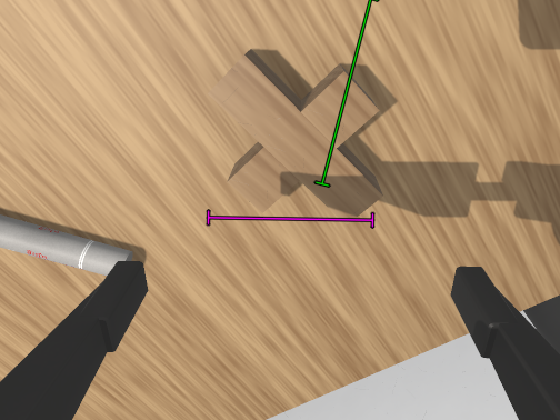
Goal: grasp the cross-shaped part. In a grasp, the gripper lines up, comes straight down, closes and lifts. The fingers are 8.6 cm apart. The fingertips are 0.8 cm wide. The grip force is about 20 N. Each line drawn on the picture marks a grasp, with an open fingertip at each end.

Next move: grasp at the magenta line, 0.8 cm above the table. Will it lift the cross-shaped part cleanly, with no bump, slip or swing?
No
